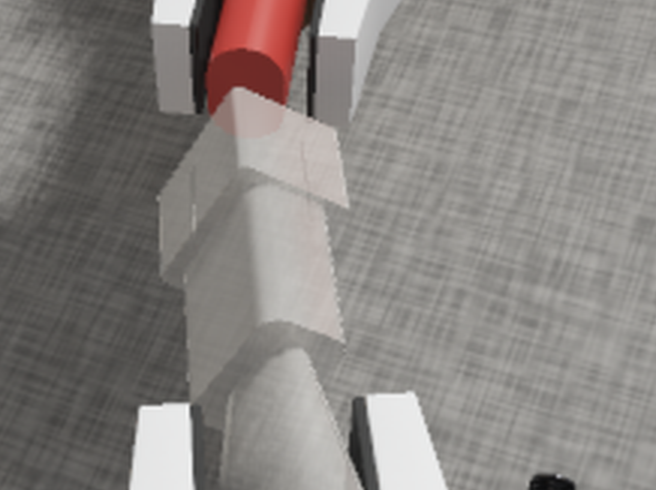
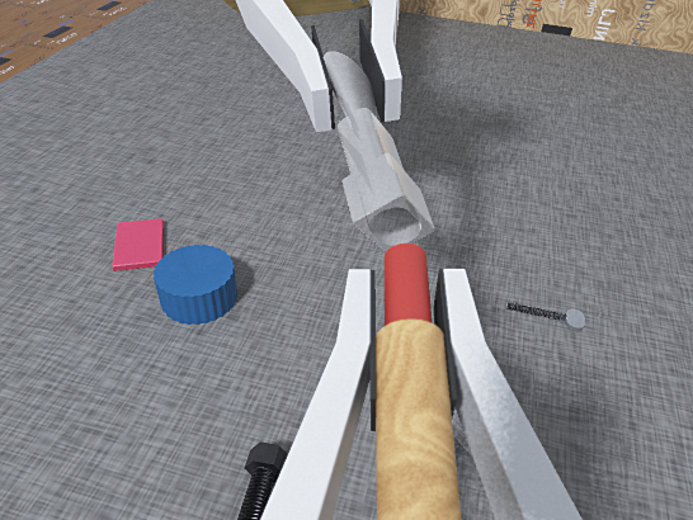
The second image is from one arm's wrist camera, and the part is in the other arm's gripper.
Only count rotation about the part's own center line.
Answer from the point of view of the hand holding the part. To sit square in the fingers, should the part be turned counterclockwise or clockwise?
counterclockwise
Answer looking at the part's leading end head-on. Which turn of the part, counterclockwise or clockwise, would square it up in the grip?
clockwise
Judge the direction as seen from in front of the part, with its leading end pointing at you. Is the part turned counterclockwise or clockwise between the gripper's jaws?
counterclockwise
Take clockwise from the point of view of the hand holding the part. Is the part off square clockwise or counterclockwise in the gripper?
clockwise
